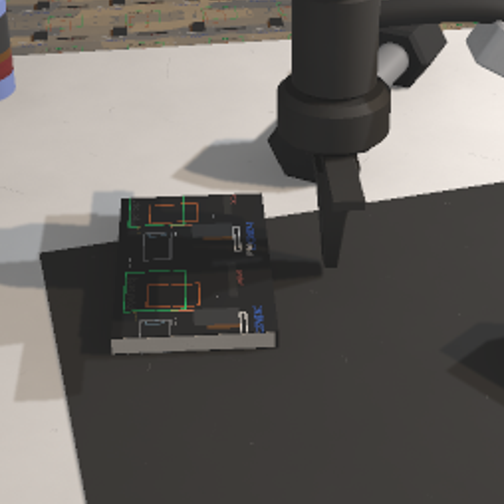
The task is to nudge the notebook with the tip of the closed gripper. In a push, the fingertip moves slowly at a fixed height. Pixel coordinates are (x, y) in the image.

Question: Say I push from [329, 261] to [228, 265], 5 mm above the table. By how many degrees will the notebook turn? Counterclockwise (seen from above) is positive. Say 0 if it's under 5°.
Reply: 0
